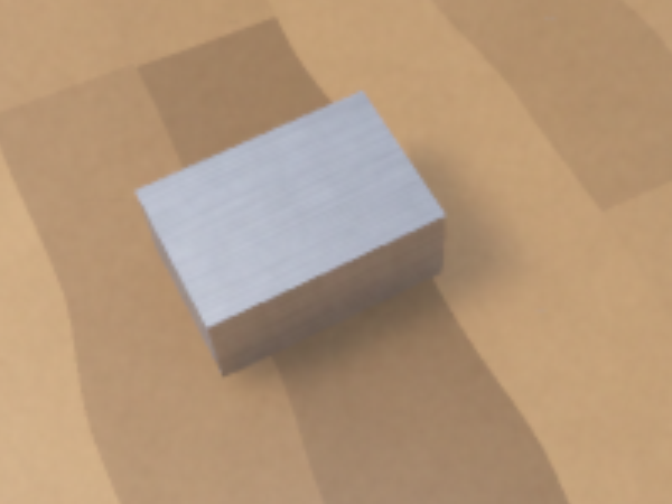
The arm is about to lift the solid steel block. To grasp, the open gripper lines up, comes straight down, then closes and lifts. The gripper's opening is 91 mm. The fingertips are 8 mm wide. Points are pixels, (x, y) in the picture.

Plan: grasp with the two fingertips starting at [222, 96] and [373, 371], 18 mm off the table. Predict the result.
It's held firmly, and lifts cleanly.
